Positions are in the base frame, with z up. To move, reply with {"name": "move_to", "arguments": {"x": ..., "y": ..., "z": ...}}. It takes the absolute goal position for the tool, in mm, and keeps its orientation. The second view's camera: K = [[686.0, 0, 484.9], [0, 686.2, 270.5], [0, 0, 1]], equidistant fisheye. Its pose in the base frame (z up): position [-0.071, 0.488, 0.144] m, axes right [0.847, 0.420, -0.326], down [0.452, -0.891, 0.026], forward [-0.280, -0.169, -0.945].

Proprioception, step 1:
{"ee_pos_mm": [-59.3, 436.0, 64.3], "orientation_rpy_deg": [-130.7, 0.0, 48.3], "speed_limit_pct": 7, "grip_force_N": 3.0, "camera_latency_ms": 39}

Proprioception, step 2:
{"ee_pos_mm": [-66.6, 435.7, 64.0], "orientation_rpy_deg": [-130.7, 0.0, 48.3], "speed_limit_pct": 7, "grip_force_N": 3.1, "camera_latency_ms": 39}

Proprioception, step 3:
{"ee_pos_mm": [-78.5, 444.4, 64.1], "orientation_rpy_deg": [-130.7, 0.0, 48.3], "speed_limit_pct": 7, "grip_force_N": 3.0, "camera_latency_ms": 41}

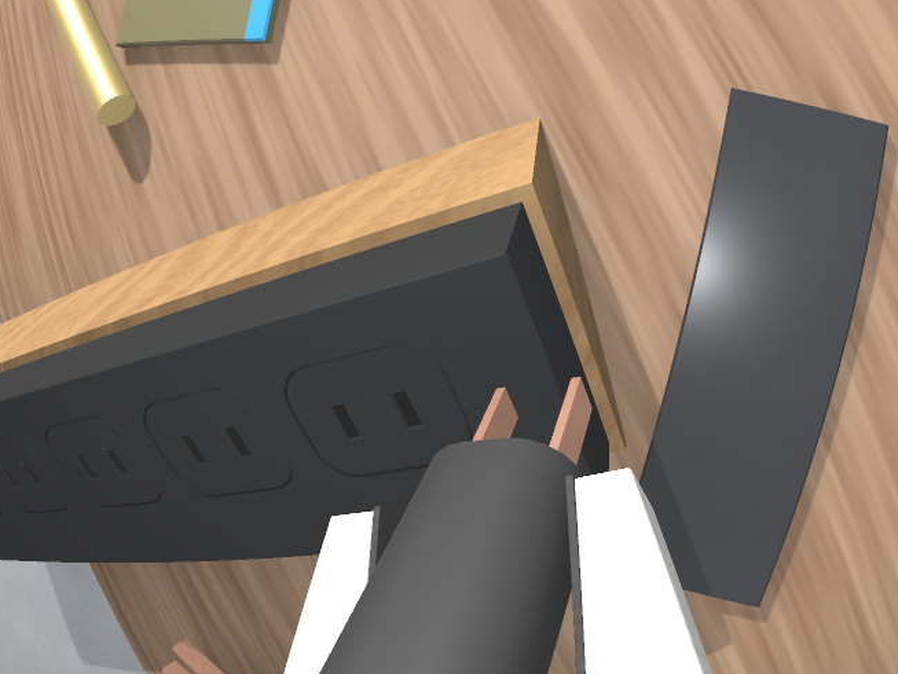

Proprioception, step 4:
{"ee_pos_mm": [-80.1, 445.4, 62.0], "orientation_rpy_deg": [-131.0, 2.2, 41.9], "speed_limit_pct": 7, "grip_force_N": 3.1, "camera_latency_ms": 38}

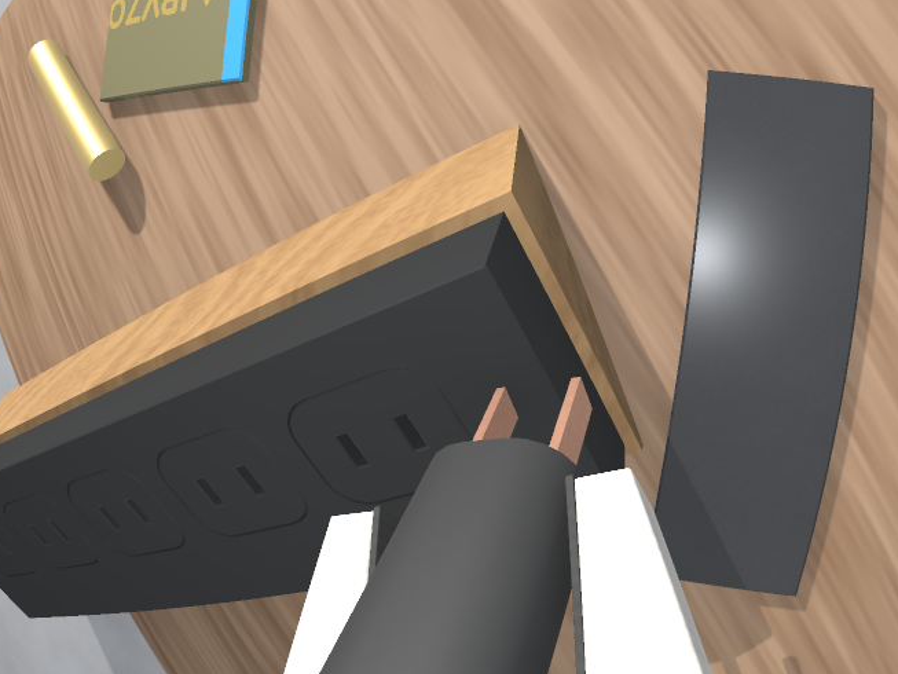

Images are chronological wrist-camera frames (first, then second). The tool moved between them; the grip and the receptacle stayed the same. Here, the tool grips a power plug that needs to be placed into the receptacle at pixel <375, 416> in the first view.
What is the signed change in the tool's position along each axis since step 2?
[-13.5, 9.7, -2.0]
